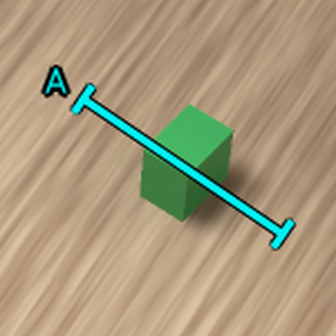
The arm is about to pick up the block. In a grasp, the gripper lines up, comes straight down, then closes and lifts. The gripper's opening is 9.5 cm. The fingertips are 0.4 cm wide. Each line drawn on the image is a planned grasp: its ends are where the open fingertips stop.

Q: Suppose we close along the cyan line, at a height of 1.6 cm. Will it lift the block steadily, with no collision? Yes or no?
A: Yes
